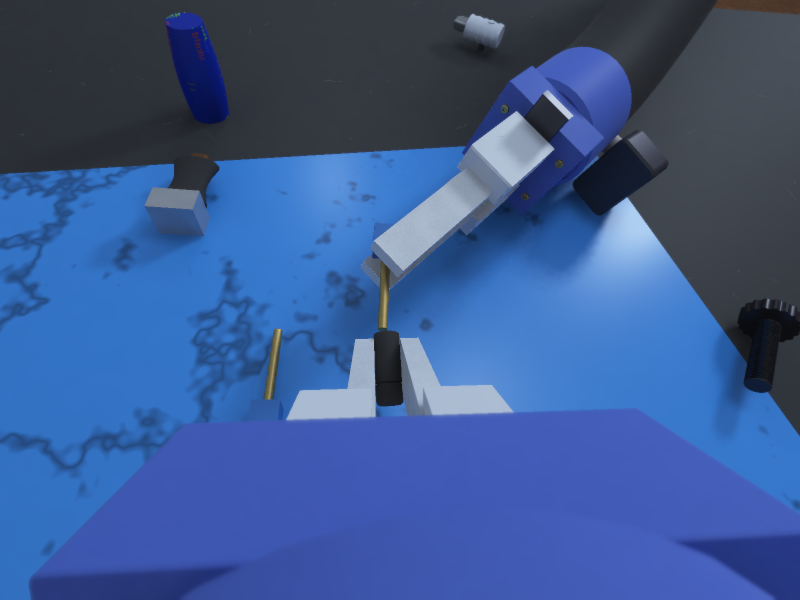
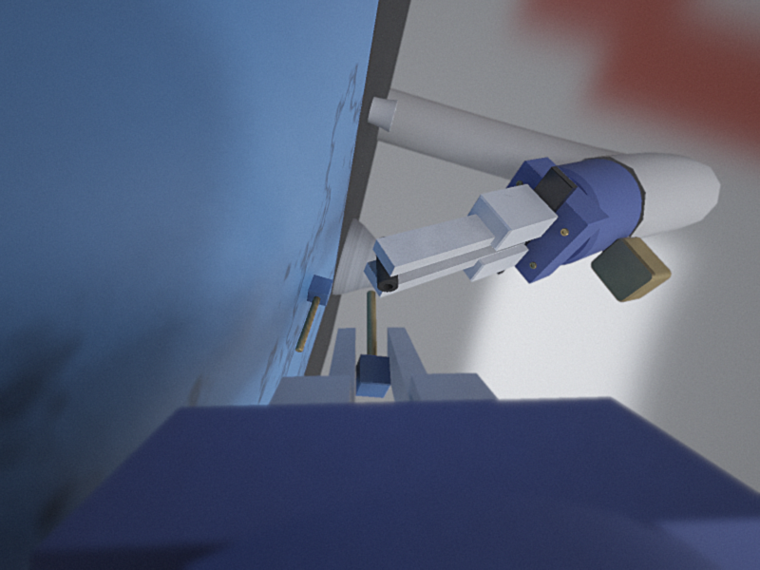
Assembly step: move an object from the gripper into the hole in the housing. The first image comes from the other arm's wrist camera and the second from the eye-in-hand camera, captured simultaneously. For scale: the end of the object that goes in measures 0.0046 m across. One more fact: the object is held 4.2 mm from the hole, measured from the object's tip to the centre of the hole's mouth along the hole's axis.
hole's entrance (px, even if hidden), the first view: [386, 333]
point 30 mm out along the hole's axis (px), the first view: [382, 270]
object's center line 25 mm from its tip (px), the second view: [371, 334]
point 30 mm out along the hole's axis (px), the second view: [390, 339]
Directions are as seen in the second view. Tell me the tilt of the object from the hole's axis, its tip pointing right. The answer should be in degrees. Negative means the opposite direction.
0
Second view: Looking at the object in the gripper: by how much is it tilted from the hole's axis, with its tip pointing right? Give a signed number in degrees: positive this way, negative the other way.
0
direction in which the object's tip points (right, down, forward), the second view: [-0.02, -0.77, 0.64]
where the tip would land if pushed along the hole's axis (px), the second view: [371, 285]
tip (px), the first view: [382, 329]
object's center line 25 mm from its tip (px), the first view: [384, 280]
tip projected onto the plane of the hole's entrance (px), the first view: [383, 338]
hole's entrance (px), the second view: [387, 286]
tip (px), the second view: [371, 292]
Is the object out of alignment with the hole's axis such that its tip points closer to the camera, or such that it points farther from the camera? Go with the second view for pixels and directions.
farther
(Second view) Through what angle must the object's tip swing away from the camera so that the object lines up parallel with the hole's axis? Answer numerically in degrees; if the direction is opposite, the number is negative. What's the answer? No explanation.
-6
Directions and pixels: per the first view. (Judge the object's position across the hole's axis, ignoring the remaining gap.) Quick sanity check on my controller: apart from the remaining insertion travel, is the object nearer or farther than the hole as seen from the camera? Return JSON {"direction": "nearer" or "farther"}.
{"direction": "farther"}
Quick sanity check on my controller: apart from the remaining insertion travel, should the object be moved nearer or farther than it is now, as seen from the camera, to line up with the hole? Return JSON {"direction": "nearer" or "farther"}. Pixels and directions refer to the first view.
{"direction": "nearer"}
